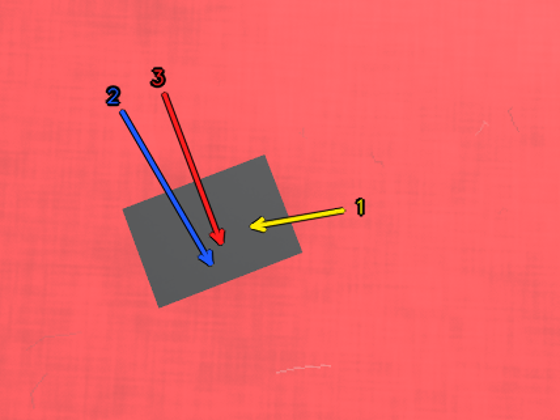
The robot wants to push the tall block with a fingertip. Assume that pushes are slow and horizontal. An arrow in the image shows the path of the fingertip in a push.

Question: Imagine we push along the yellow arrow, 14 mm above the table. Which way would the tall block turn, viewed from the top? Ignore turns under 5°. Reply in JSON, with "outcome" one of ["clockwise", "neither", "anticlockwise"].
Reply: {"outcome": "neither"}
